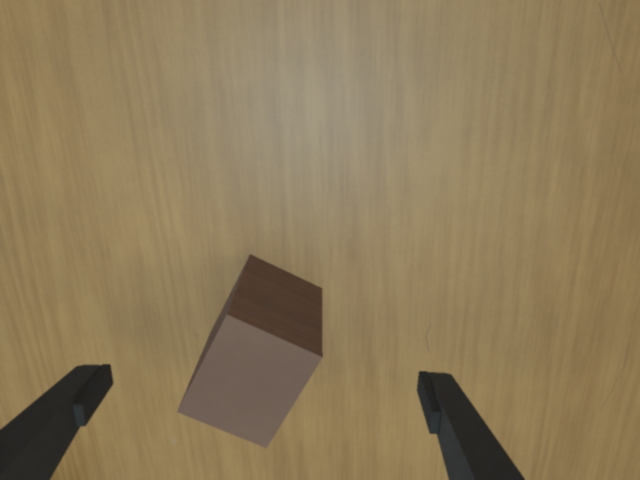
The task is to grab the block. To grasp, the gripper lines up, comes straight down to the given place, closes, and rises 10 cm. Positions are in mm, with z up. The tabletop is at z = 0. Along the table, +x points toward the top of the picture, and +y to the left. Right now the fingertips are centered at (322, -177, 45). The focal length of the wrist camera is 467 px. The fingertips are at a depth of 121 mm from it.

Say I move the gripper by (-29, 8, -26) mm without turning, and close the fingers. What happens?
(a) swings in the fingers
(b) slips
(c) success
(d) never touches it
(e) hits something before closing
b

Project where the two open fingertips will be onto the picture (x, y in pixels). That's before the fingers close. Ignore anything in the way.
(136, 398) and (372, 404)

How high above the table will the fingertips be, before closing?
19 mm
